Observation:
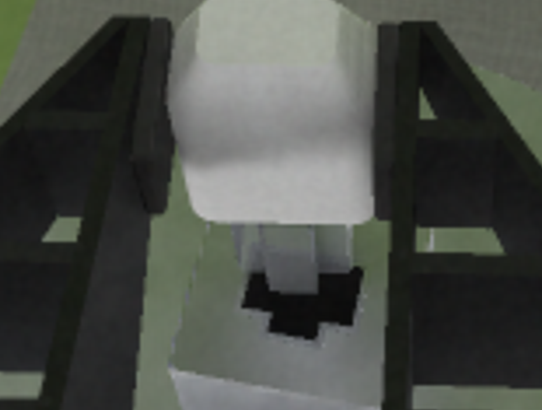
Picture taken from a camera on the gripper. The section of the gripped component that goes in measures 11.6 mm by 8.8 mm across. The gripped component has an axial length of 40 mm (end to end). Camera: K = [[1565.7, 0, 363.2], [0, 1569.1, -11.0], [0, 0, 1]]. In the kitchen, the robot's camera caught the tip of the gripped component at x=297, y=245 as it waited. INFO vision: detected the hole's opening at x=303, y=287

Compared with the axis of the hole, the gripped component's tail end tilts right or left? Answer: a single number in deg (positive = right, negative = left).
0
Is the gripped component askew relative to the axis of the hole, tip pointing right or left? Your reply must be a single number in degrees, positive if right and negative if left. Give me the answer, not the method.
0
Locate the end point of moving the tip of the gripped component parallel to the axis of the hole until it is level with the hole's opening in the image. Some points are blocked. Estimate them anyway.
x=298, y=256
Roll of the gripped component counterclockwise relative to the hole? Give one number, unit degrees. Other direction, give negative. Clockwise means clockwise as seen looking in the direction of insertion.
9
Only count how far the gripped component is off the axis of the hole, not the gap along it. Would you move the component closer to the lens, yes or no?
Yes
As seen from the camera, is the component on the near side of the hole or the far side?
far
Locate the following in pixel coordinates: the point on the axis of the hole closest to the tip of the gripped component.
x=302, y=277
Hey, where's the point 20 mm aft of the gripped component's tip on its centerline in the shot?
x=284, y=148
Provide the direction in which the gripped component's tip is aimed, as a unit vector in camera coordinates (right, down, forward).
[0.03, 0.59, 0.81]
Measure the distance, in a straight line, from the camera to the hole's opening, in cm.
16.9 cm
